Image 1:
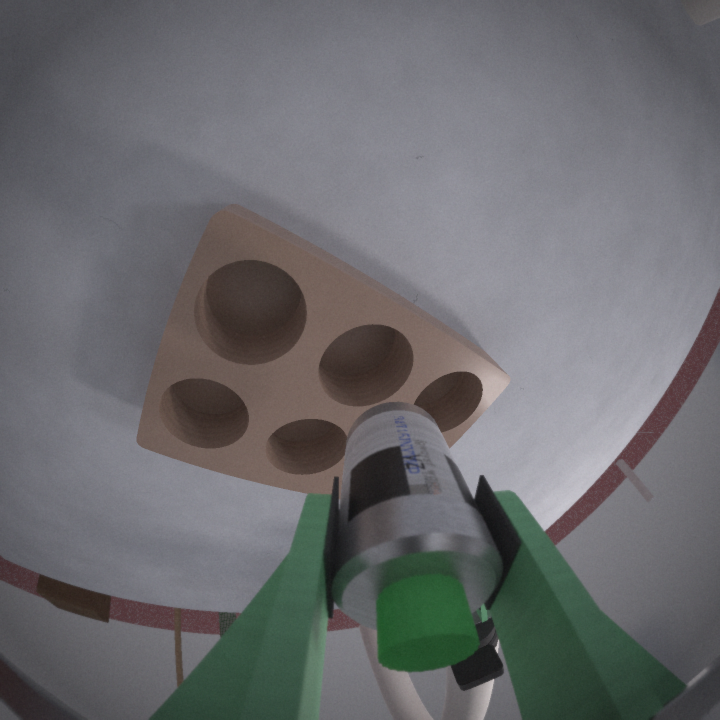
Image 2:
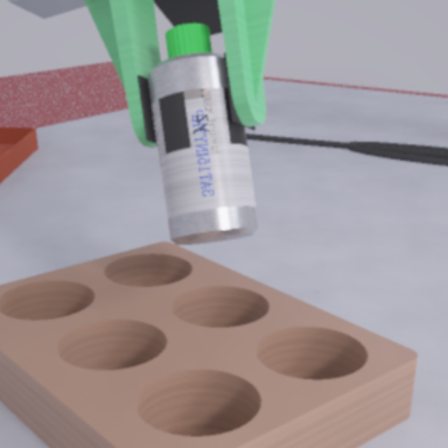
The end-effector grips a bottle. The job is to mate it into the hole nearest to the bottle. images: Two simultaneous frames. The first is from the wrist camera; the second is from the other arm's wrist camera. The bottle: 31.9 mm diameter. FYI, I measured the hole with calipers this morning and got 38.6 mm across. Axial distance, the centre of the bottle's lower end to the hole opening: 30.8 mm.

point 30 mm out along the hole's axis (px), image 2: (219, 232)
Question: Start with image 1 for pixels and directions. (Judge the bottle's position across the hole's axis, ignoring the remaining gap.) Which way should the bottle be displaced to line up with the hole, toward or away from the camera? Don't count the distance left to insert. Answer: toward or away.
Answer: toward
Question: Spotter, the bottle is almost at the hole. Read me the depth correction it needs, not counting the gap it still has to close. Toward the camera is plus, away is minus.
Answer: +10 mm
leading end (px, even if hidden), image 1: (393, 443)
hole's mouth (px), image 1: (367, 368)
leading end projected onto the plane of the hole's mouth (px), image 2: (215, 316)
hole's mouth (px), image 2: (220, 305)
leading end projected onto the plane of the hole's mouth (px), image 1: (369, 388)
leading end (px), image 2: (215, 239)
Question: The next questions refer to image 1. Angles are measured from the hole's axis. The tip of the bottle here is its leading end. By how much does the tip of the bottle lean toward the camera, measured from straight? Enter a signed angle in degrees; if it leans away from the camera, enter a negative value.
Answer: -23.9°
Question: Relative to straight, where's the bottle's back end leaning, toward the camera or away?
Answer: It's leaning toward the camera.
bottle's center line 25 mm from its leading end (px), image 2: (205, 170)
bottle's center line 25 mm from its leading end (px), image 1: (401, 486)
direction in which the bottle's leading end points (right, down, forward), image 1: [0.01, -0.23, 0.97]
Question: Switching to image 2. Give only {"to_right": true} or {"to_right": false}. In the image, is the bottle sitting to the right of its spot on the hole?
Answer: {"to_right": false}
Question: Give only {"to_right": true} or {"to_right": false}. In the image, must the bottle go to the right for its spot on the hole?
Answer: {"to_right": true}
